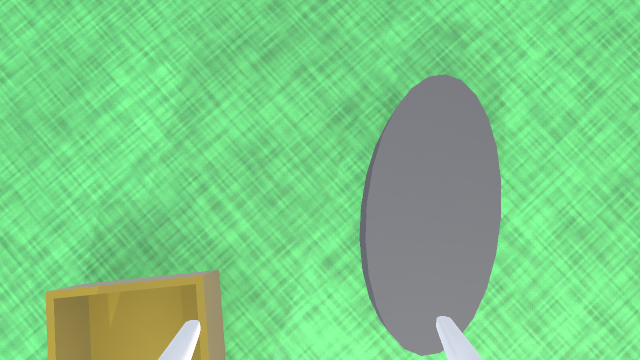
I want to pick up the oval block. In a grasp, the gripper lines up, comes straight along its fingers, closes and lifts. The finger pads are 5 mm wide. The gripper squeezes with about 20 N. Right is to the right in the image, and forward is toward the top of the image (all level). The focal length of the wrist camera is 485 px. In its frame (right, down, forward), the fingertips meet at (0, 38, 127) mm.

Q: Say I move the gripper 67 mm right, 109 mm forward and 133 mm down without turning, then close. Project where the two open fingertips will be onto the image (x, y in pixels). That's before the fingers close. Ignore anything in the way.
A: (382, 82) and (492, 81)

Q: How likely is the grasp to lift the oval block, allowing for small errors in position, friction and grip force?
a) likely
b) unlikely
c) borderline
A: b
